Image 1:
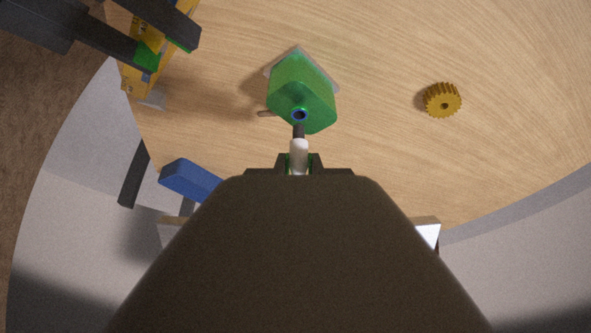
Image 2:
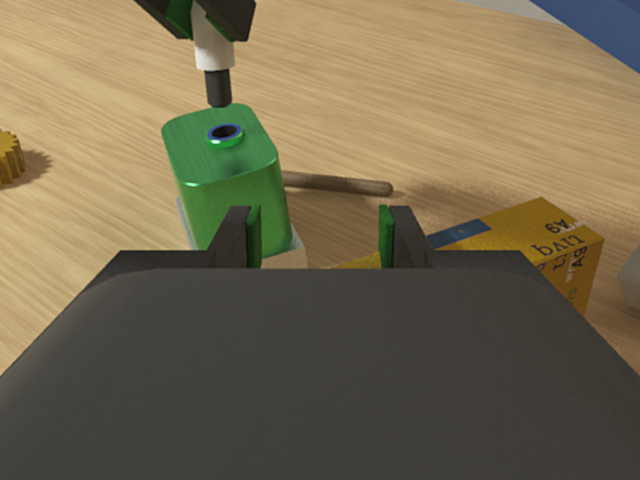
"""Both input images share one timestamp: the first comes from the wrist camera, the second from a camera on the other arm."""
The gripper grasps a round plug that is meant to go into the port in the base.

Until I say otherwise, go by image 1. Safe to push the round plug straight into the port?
No. Tilt the round plug's back end 13° closer to the camera, pivoting on its leading end. Move the round plug 0.6 mm closer to the camera. Then guide it straight in.
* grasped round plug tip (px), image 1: (298, 125)
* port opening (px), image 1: (299, 115)
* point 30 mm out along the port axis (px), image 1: (299, 146)
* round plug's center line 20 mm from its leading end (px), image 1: (298, 150)
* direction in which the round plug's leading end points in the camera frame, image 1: [0.00, -0.93, 0.36]
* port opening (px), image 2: (224, 131)
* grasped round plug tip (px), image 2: (220, 105)
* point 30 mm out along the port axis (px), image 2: (206, 53)
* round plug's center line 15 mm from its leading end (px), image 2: (216, 63)
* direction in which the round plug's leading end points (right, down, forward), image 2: [0.04, 0.90, 0.43]
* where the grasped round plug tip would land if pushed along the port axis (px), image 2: (226, 131)
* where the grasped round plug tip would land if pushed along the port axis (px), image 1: (298, 115)
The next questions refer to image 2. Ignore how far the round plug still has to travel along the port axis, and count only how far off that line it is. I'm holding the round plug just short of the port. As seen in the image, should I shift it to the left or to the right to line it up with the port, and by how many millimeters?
To the left, 0.7 mm
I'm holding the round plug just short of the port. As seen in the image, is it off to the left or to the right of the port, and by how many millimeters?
To the right, 0.7 mm
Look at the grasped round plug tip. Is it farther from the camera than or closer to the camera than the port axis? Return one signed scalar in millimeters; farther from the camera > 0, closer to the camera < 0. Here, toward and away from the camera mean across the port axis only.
0.2
